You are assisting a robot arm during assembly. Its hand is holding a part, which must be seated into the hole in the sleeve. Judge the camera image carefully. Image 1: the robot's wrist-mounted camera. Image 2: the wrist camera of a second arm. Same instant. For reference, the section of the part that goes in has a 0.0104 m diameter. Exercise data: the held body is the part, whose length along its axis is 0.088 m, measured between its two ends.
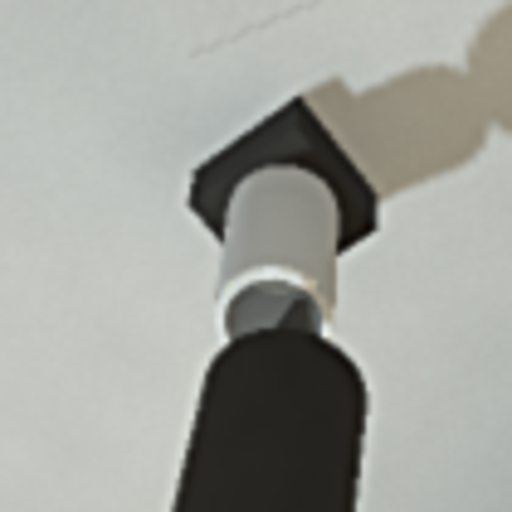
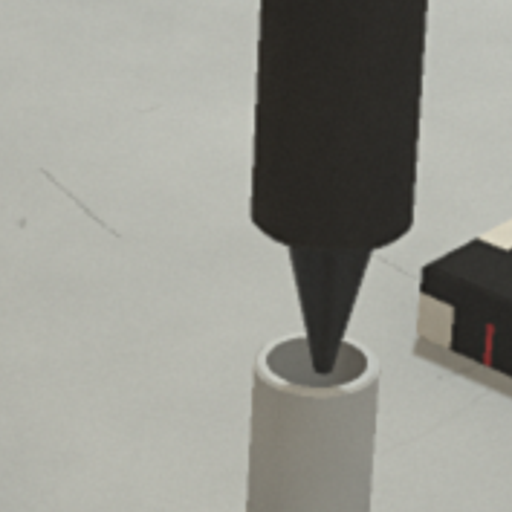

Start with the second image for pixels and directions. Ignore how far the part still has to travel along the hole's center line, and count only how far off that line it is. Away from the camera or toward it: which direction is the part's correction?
Away from the camera.
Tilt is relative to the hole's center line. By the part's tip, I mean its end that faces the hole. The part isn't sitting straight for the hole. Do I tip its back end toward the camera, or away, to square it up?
Toward
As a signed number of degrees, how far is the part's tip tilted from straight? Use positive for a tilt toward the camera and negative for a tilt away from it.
+4°
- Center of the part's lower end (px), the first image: (301,307)
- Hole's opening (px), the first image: (273,322)
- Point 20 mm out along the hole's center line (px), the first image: (264,417)
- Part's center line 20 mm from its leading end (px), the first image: (282,409)
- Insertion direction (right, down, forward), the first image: [0.06, -0.64, 0.77]
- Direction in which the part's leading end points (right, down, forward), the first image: [0.12, -0.67, 0.73]
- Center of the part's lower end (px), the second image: (323,370)
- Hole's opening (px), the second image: (317,361)
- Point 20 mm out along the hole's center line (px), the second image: (327,198)
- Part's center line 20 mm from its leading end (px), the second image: (332,199)
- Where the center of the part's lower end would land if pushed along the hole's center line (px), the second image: (322,381)
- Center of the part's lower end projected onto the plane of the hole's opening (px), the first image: (301,301)
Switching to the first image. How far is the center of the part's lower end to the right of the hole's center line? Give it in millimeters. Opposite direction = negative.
3.0
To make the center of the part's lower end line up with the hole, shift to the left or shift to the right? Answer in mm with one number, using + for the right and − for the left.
-3.0
